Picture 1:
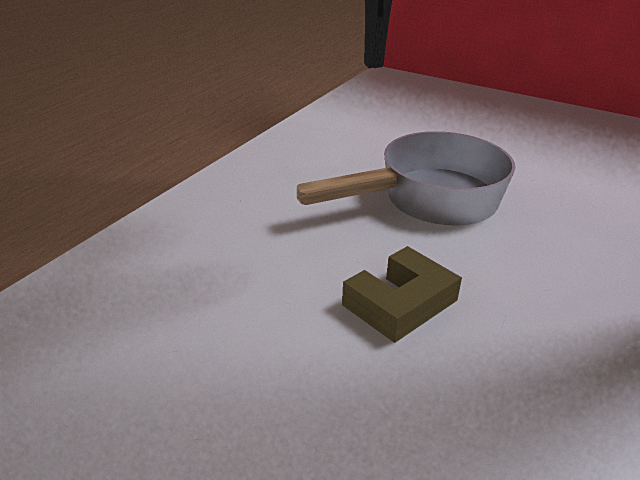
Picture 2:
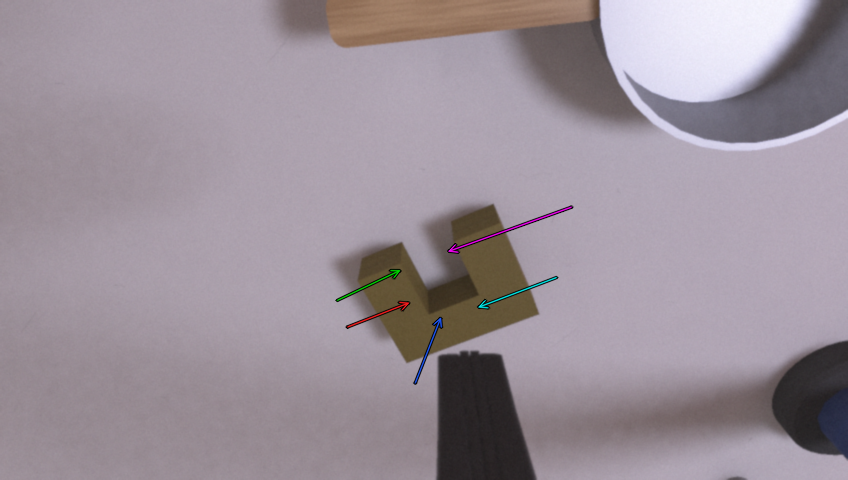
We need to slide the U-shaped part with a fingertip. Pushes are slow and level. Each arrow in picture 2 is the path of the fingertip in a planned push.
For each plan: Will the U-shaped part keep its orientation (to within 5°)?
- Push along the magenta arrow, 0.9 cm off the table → No.
